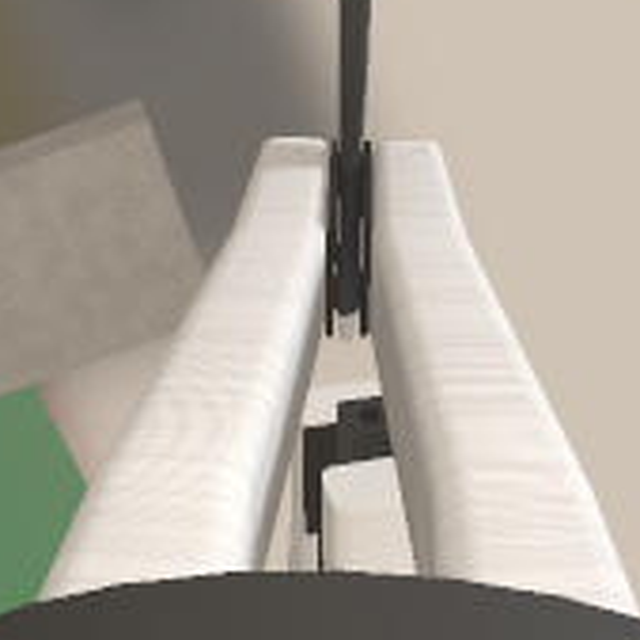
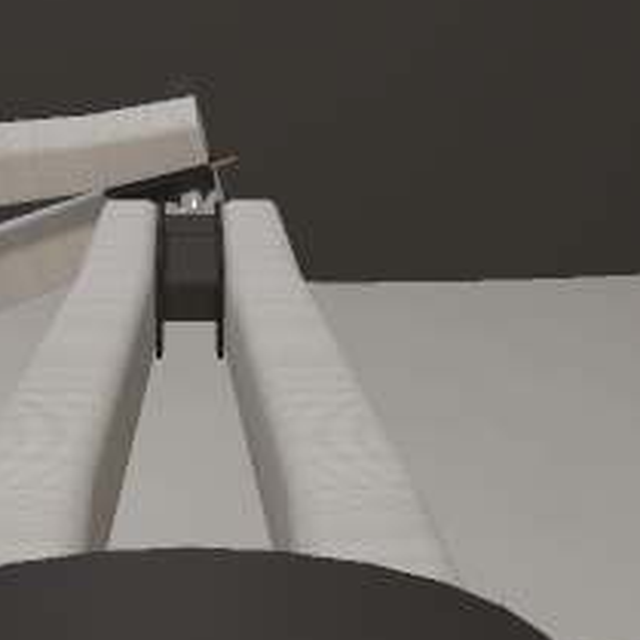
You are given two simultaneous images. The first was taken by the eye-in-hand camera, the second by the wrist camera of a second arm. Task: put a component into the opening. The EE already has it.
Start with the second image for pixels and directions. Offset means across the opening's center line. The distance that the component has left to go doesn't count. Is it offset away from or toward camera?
Away

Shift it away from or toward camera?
Toward

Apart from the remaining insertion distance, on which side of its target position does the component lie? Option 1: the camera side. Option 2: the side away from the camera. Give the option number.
2

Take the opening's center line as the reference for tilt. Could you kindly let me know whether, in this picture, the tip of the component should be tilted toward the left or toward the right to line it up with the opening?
The tip should be tilted toward the left.

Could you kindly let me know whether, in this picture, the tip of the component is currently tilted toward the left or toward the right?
The tip is tilted toward the right.

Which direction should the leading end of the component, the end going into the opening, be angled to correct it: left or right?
left
